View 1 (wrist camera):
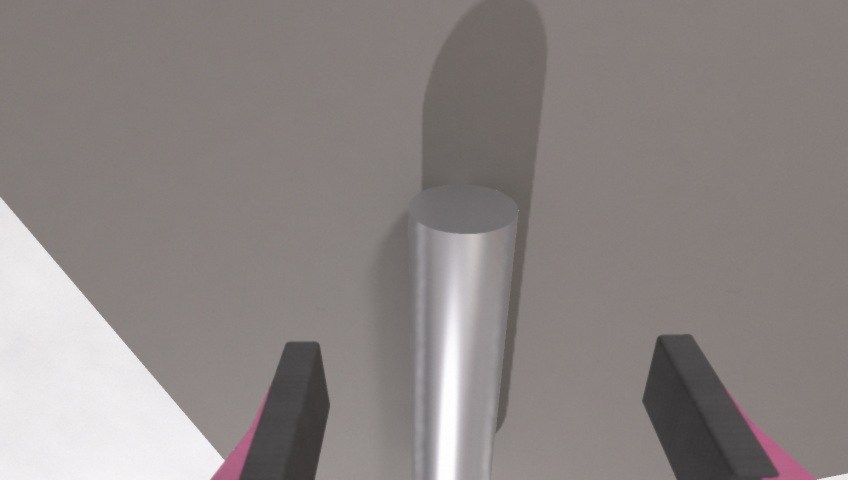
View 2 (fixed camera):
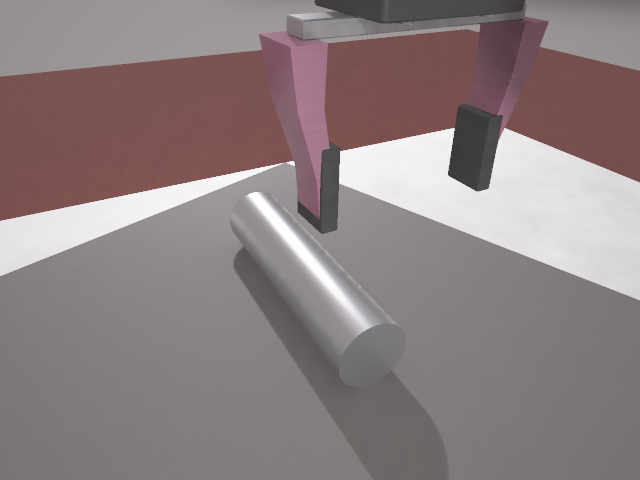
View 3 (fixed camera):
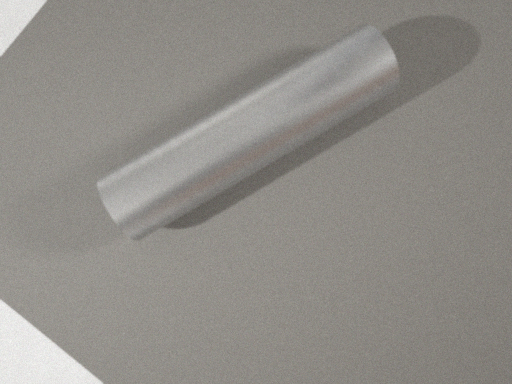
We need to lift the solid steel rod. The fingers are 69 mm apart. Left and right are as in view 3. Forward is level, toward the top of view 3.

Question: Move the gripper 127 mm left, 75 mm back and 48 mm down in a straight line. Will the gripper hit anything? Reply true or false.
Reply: false
